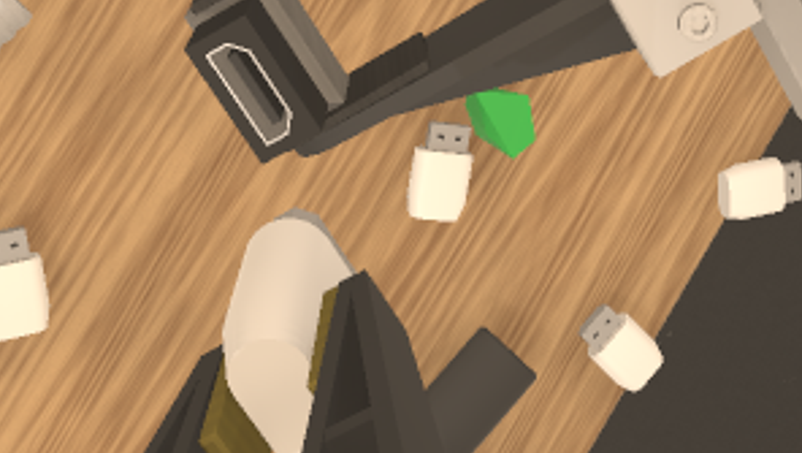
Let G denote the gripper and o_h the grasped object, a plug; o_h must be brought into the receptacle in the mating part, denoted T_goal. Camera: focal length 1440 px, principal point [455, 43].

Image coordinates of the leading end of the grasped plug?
[323, 255]
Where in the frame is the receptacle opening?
[253, 91]
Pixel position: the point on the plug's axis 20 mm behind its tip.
[306, 346]
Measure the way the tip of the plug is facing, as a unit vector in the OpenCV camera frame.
[0.00, -0.32, 0.95]
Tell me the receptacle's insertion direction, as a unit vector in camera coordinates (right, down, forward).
[0.00, -0.33, 0.94]
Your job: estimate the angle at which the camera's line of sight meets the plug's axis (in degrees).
28
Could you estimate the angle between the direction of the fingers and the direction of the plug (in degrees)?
0
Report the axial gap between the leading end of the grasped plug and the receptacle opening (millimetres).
29.0
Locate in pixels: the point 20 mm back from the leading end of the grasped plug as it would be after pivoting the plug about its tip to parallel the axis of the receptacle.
[307, 347]
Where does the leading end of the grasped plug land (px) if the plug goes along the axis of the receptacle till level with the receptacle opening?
[342, 154]
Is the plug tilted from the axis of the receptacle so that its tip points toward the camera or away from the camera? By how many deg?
0°
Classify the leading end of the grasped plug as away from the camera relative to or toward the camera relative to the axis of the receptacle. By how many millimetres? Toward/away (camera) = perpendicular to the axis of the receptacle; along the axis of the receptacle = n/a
5.6 mm away
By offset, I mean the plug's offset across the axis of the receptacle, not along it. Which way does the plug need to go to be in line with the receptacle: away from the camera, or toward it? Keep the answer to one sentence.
It needs to go toward the camera.
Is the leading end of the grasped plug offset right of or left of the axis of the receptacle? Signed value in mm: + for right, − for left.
13.5
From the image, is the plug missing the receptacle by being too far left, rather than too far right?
No
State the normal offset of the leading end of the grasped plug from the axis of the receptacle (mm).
14.6
